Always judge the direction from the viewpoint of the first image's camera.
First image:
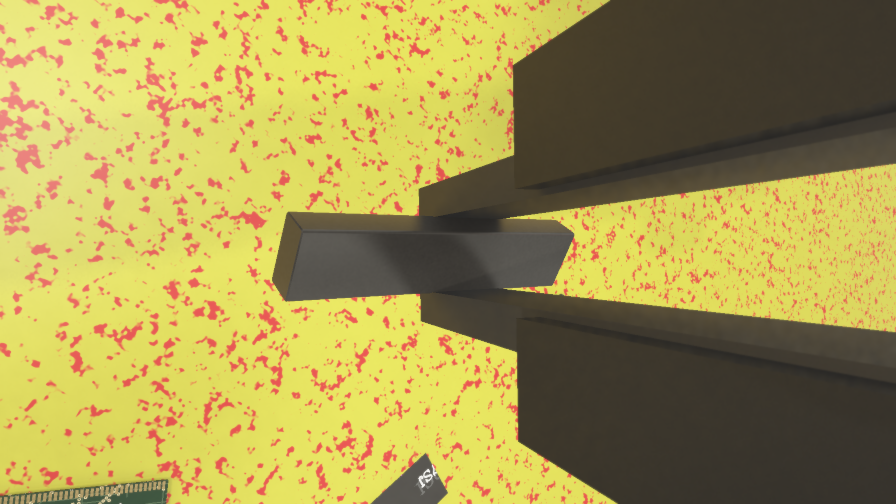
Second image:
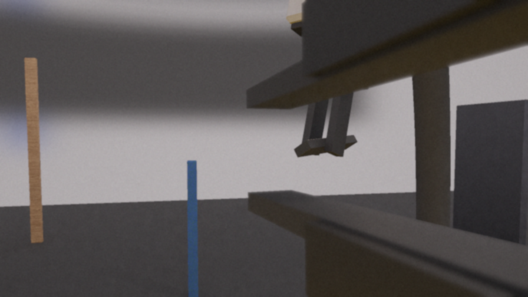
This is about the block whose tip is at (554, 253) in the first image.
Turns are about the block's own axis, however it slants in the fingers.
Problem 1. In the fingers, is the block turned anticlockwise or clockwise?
clockwise
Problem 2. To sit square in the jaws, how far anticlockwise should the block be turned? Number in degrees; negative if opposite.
31
